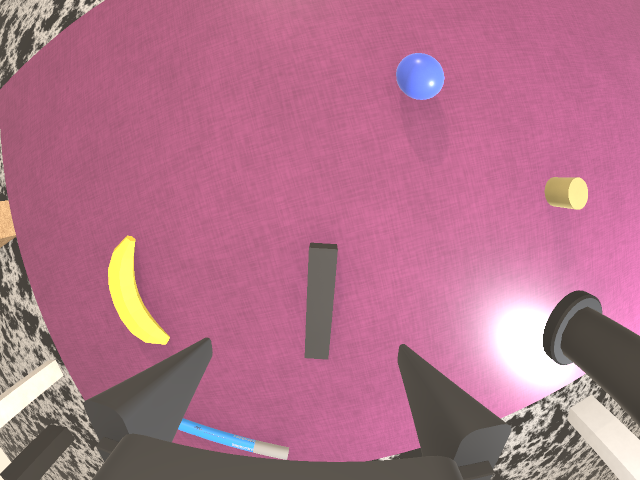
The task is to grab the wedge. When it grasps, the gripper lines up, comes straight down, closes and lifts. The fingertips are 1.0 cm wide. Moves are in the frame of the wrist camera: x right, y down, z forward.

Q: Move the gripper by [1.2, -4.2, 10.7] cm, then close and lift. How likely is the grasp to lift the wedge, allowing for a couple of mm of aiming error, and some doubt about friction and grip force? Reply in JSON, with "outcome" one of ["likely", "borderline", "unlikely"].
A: {"outcome": "likely"}
